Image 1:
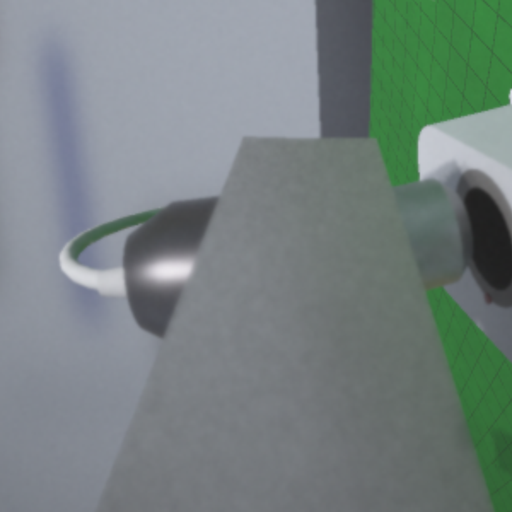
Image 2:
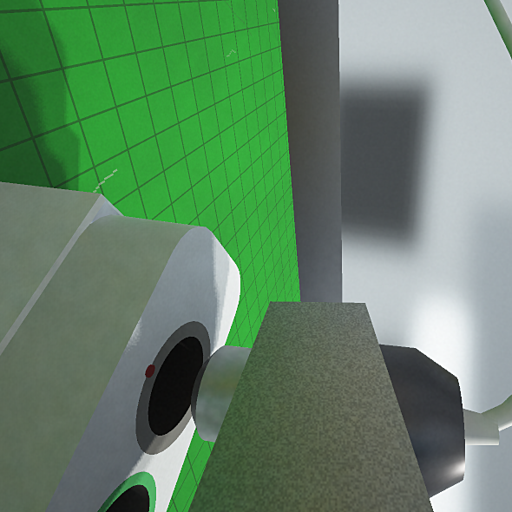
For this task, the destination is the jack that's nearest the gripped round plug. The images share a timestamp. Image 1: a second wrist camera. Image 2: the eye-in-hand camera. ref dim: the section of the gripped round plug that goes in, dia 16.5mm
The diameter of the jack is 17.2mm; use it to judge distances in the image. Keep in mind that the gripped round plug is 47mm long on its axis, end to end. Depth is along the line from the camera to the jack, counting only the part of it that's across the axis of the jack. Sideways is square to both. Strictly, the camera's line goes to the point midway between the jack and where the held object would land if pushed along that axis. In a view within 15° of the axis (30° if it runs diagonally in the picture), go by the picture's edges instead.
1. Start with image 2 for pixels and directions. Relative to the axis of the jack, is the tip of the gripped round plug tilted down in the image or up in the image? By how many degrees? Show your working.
Tip at (206, 388)
30 mm back along its center line: (356, 410)
If it were straight, that would be at (355, 427)
The difference has a component of 16.7 px up in the image
At about 6.48 px/mm, that's 16.7 / 6.48 = 2.6 mm
Its tail end leans asin(2.6 / 30) = 5° that way, so its tip points down in the image
Answer: Down, 5°
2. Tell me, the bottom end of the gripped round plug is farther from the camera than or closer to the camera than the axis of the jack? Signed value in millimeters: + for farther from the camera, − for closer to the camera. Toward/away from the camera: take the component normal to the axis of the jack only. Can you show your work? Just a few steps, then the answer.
Image 2: tip at (206, 388), jack at (178, 383)
Image 1: tip at (458, 226), jack at (487, 239)
Let g be the gap along the axis, d the offset away from image 2's camera, and s the offset downward in image 2
s ≈ -0.3 mm
In image 2 it looks 5.6 mm out along the axis: 0.88 g + 0.47 d = 5.6
In image 1 it looks -3.3 mm across the axis (down is positive): -0.88 d + 0.47 s = -3.3
Solving: g = 4.4 mm, d = 3.6 mm
Answer: 3.6
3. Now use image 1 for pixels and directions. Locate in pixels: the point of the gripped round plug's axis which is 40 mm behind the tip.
(188, 277)
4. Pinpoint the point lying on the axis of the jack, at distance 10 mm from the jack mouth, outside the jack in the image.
(427, 257)
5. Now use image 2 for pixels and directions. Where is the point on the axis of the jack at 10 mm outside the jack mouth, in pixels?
(224, 395)
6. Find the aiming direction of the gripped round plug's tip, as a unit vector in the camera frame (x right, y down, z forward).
[-0.97, -0.01, 0.23]
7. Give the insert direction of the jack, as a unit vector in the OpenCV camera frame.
[-0.96, -0.09, 0.26]
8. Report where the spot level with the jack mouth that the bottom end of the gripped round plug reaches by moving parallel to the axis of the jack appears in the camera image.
(187, 383)
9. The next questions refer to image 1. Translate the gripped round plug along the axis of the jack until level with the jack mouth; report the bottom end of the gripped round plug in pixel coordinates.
(484, 217)
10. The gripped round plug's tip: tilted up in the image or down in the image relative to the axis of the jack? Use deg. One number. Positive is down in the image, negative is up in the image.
2
